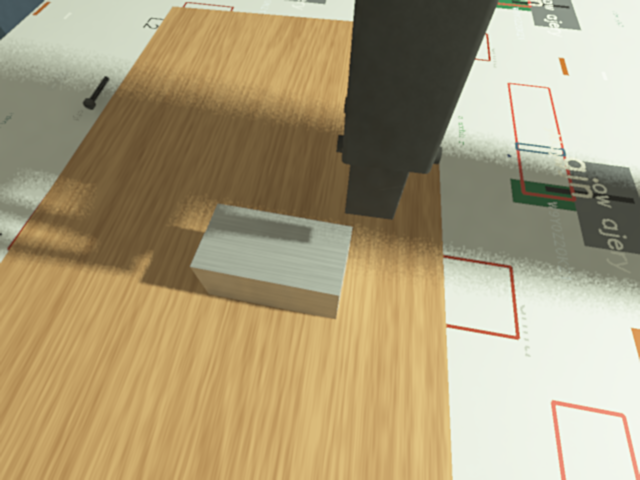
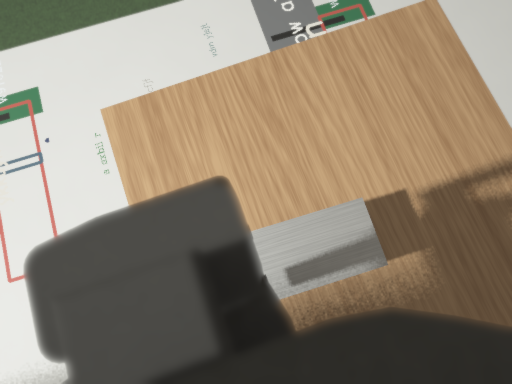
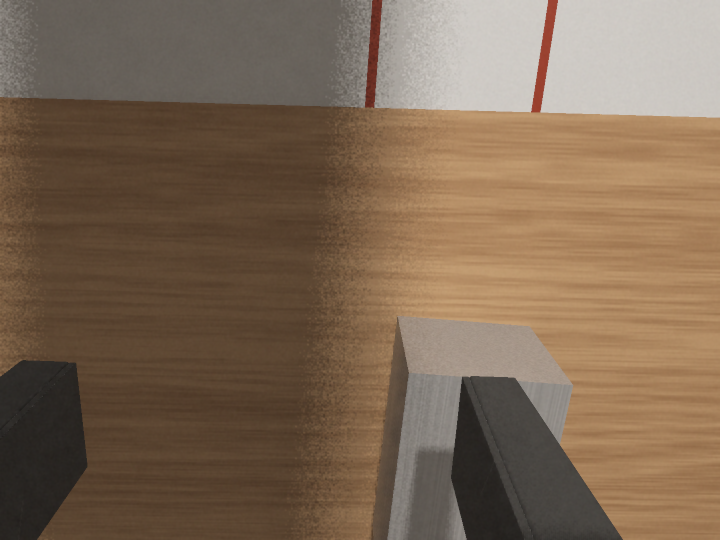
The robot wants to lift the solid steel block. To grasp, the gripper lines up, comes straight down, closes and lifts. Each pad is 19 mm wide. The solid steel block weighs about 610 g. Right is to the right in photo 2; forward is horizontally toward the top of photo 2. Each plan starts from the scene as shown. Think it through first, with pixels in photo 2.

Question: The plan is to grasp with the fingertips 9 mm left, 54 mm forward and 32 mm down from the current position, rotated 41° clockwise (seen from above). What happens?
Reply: Open fingertips: [222, 305] and [266, 194]
Their height above the table: 29 mm
Way in: clear.
The fingers overlap it by 3 mm from their tips.
They meet a corner or a slope.
That's too steep for friction to hold.
Answer: It slips out as the fingers close.

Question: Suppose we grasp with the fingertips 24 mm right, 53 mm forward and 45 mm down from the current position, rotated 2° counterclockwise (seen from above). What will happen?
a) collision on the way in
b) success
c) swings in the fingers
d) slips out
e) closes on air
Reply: Open fingertips: [286, 201] and [330, 306]
Their height above the table: 17 mm
Way in: clear.
The fingers overlap it by 16 mm from their tips.
Width at the pads: 36 mm
Once gripped, the pads press on it head-on.
Weight: about 610 g
Center of mass: [307, 252], 1 mm horizontally from the middle of where it's gripped
The pads can hold that.
Answer: b
